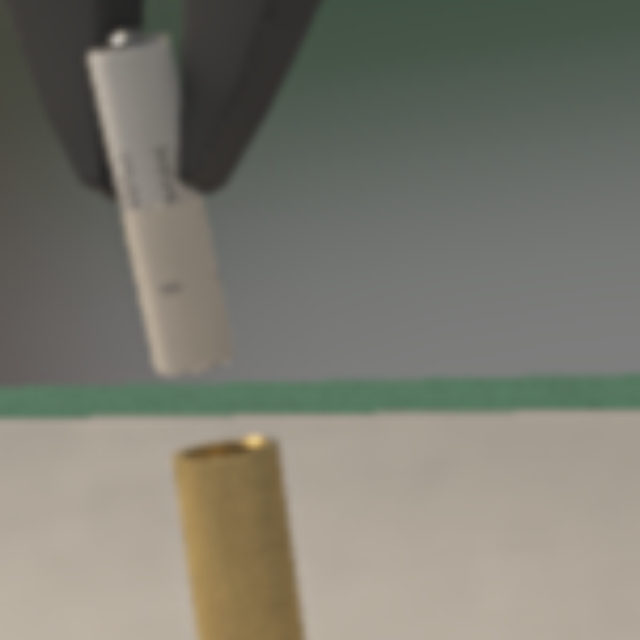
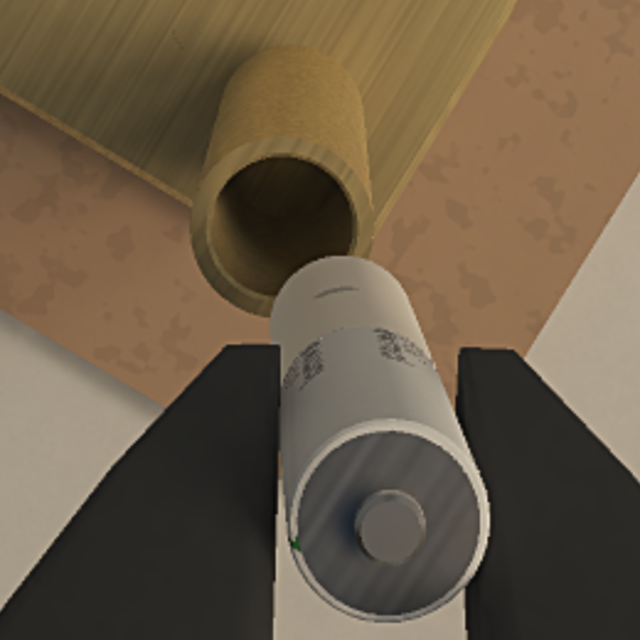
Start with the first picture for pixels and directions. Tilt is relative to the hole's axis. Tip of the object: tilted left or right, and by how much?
Right by 4°
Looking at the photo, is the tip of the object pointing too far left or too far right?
It's pointing too far right.
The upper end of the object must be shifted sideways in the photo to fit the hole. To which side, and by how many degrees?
Right, 4°
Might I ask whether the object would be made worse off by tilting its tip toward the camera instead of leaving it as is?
No
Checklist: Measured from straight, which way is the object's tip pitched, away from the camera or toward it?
The tip is pitched 2° away from the camera.
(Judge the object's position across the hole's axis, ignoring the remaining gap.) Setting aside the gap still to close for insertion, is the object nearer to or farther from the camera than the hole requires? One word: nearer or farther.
farther
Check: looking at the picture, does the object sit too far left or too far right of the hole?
Too far left
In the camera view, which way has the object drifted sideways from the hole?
To the left
